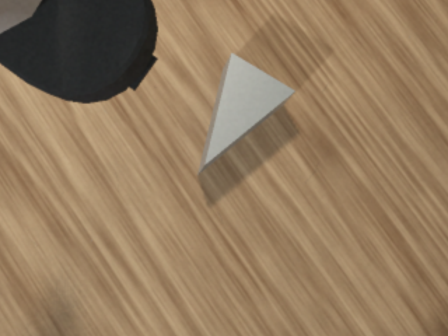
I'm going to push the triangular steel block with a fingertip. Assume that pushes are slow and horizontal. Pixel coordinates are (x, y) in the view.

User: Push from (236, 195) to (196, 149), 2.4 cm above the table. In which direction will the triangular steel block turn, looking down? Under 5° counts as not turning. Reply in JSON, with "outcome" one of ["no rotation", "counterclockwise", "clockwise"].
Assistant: {"outcome": "clockwise"}
